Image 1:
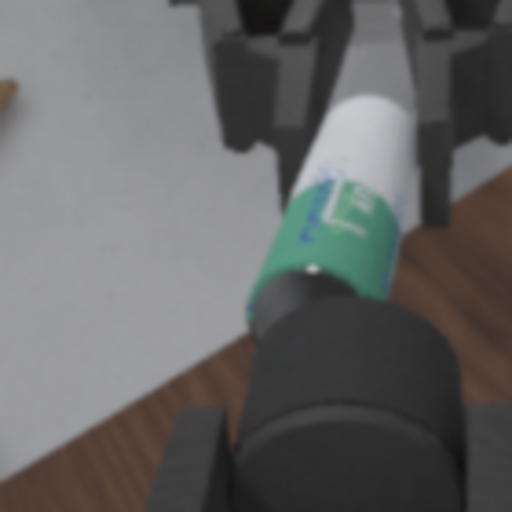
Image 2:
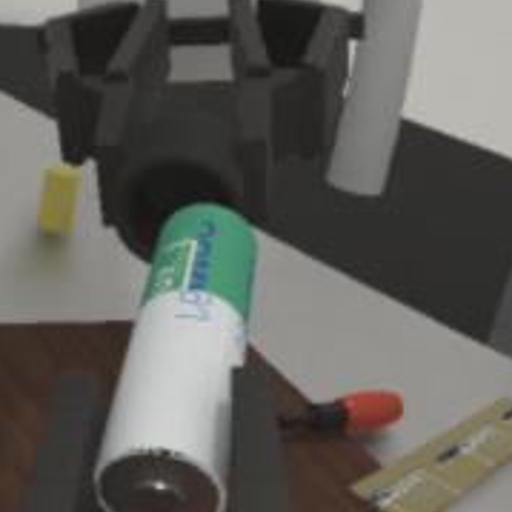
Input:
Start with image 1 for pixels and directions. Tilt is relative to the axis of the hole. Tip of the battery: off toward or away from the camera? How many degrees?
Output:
Toward, 2°

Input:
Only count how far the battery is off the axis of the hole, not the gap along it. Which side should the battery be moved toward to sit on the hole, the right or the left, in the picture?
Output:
right

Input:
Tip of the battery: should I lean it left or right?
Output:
Right.
